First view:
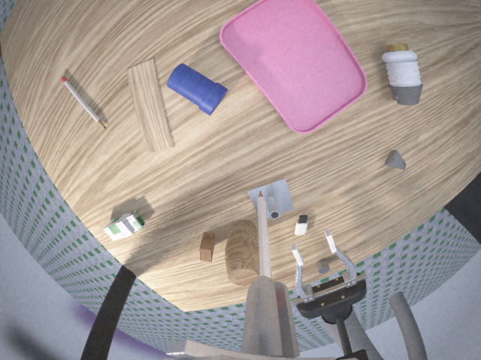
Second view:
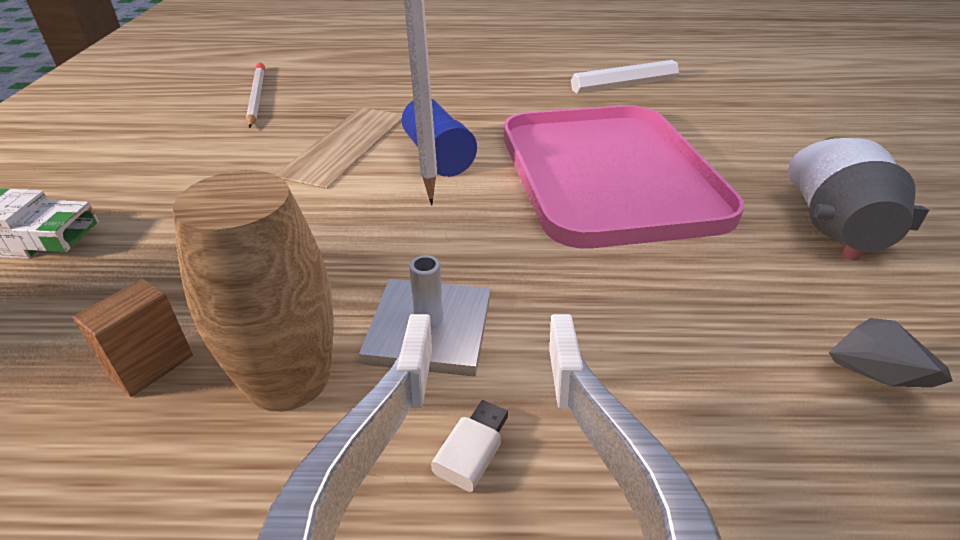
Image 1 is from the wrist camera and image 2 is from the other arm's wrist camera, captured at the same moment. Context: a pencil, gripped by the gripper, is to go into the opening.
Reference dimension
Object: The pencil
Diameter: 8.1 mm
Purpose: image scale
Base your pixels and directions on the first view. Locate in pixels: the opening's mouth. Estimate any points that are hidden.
(274, 215)
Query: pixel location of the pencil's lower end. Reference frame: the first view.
(260, 191)
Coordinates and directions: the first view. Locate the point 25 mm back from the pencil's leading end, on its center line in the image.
(261, 203)
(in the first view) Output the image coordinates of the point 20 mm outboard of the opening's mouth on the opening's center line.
(276, 225)
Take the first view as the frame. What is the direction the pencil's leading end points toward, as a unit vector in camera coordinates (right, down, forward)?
[0.05, -0.45, 0.89]
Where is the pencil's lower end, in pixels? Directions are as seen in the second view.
(431, 205)
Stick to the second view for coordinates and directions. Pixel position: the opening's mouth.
(424, 264)
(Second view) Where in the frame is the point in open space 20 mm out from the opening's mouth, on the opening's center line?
(421, 226)
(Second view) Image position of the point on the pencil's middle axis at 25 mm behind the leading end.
(427, 158)
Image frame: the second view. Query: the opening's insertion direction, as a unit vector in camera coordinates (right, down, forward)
[0.00, 0.78, 0.63]
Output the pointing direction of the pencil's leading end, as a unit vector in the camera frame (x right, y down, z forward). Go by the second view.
[0.02, 0.78, 0.63]
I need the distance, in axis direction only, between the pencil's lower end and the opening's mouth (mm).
3.9
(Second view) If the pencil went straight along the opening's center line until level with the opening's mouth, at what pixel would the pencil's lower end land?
(432, 211)
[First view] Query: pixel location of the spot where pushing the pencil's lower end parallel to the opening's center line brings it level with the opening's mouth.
(260, 189)
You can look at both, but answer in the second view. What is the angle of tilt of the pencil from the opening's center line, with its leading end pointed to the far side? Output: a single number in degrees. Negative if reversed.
0
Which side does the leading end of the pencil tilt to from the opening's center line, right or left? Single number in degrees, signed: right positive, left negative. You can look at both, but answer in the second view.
+1
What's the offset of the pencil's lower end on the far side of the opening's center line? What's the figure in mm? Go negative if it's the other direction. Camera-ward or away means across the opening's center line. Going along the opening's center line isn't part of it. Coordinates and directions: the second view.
+40.9
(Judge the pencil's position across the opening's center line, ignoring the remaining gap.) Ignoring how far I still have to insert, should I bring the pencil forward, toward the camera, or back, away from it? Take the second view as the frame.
I should bring it forward.
